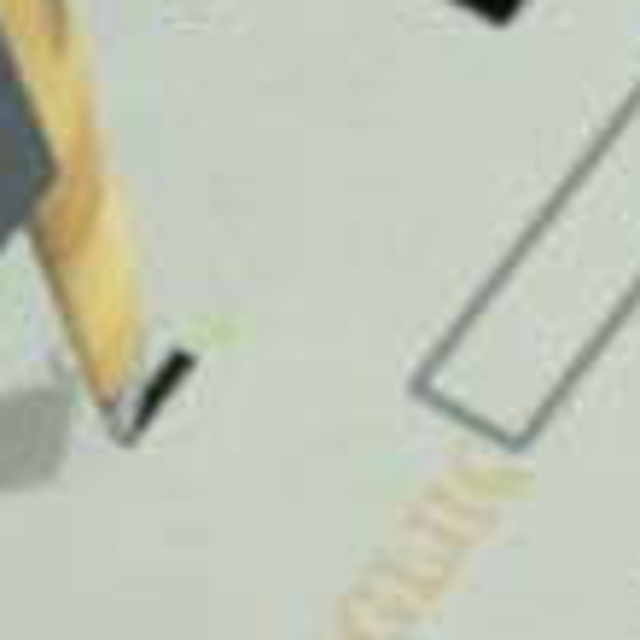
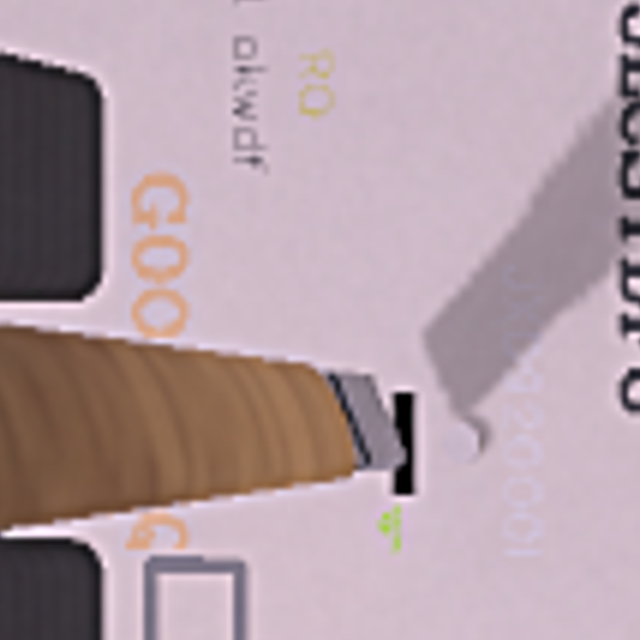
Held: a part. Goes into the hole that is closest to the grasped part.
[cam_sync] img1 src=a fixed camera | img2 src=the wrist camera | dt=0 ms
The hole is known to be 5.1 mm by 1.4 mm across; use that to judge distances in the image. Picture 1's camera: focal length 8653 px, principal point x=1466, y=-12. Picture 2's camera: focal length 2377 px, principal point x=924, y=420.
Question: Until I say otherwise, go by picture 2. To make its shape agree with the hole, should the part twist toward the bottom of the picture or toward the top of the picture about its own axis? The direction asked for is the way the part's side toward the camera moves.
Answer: down
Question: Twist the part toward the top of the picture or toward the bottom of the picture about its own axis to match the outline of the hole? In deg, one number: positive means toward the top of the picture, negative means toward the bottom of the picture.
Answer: -26
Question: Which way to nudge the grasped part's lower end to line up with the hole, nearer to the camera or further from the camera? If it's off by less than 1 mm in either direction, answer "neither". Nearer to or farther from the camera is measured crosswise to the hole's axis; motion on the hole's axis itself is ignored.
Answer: neither
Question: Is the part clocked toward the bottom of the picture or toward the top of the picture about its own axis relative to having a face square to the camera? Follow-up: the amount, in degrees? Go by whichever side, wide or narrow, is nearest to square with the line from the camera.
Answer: up, 26°
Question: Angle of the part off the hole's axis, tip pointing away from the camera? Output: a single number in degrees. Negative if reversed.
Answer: 0
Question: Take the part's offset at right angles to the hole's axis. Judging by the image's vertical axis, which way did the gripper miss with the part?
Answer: Up
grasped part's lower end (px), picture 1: x=129, y=394
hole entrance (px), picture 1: x=152, y=396
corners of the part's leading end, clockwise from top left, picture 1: x=129, y=344, x=150, y=346, x=129, y=444, x=108, y=442
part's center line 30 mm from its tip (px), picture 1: x=18, y=38
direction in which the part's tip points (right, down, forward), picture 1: [0.01, 0.51, 0.86]
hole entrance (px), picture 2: x=402, y=443
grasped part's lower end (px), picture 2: x=382, y=421
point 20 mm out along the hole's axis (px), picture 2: x=150, y=448
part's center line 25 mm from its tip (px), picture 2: x=39, y=421
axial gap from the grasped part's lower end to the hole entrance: 2 mm
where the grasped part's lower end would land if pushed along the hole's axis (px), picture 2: x=403, y=421
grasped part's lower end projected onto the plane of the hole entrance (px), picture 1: x=136, y=416
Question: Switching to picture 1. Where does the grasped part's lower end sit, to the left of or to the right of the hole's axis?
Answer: left
